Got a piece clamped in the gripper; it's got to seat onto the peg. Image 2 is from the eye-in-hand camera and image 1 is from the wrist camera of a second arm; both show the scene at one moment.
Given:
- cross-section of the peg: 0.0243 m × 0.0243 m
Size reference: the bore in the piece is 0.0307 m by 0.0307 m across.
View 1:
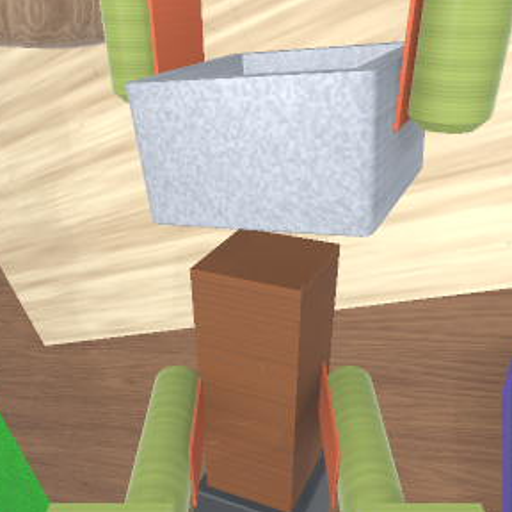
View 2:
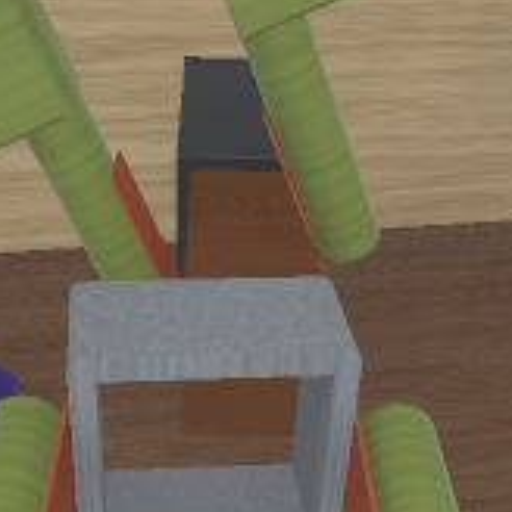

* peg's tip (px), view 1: [268, 255]
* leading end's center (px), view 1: [295, 194]
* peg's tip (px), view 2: [252, 379]
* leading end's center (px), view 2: [200, 388]
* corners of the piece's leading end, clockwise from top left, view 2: [68, 281], [333, 275], [310, 479], [83, 488]
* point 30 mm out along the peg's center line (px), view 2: [258, 490]
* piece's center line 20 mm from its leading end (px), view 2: [212, 469]
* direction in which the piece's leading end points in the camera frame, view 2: [-0.09, -0.62, 0.78]
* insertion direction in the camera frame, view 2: [0.01, -0.62, 0.78]
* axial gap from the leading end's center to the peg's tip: 16.8 mm
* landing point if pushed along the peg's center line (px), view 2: [201, 332]
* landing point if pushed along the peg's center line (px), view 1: [291, 281]
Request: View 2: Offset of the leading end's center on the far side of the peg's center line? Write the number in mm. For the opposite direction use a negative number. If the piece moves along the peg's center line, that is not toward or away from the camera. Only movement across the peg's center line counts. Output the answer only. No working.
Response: -9.5
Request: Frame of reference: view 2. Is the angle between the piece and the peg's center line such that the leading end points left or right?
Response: left
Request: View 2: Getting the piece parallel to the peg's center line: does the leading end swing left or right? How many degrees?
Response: right, 6°
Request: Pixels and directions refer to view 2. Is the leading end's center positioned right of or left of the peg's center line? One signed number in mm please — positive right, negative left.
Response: -8.5
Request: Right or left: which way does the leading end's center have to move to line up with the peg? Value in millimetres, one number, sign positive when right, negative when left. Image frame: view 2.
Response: 8.5
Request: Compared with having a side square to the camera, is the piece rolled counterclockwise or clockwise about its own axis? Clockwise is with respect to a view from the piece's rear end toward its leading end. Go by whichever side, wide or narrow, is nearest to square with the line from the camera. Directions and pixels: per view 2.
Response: clockwise
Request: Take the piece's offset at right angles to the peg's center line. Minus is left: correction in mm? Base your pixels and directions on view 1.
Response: -5.0 mm
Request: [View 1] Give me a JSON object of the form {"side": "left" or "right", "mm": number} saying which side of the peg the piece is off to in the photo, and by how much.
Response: {"side": "right", "mm": 5.0}
